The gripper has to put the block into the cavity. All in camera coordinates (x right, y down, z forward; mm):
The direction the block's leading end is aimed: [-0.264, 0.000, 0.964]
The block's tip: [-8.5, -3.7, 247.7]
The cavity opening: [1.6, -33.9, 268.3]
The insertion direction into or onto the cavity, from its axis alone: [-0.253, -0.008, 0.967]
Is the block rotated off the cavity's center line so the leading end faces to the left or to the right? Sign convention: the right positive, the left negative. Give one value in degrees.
-0.6
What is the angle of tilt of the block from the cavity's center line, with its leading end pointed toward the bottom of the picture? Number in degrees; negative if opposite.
0.4
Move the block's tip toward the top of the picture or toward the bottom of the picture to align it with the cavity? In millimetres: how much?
Up, 30.1 mm
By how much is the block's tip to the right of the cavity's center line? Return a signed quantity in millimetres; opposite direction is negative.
-15.0
